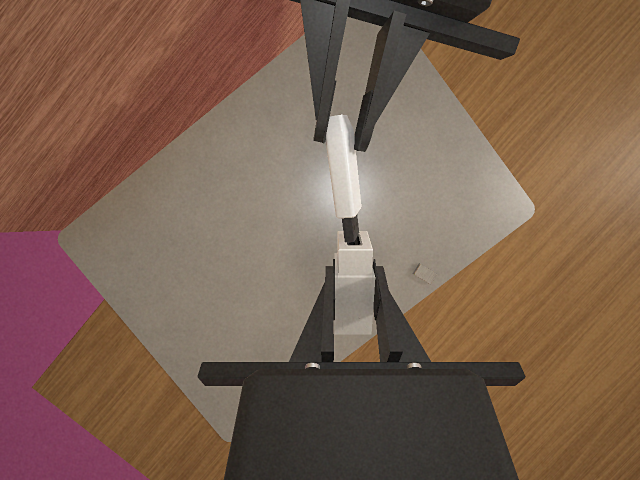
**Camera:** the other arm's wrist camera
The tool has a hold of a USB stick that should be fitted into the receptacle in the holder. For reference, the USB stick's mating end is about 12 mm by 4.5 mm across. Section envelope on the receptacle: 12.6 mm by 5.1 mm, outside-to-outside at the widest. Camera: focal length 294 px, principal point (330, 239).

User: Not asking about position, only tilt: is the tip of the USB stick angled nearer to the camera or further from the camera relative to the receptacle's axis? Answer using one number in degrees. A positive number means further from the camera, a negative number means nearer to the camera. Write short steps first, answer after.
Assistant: If it were straight, the USB stick would be seen about 68° from end-on
It's seen about 70° from end-on
Its back end leans 70 - 68 = 2° further from the camera, so its tip points nearer to the camera
=> -2
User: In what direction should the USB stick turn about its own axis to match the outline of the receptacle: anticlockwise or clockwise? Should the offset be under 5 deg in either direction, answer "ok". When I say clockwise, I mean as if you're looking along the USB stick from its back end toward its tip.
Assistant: anticlockwise
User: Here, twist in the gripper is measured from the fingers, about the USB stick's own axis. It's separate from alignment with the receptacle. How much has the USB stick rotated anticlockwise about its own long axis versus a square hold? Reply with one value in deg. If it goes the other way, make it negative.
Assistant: -20
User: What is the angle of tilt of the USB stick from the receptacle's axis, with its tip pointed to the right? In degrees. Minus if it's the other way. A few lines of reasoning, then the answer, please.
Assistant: Tip at (352, 237)
50 mm back along its center line: (338, 122)
If it were straight, that would be at (355, 121)
The difference has a component of 17.3 px to the left
At about 2.5 px/mm, that's 17.3 / 2.5 = 6.9 mm
Its back end leans asin(6.9 / 50) = 8° that way, so its tip points to the right
=> 8
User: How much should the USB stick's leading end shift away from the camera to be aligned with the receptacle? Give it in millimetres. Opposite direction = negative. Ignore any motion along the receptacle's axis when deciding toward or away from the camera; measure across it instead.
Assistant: 1.6
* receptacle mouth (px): (353, 239)
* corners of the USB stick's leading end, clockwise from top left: (350, 233), (359, 232), (354, 242), (344, 242)
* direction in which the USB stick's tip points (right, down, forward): [0.14, 0.93, 0.34]
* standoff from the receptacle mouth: 1.6 mm
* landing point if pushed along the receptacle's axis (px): (352, 240)
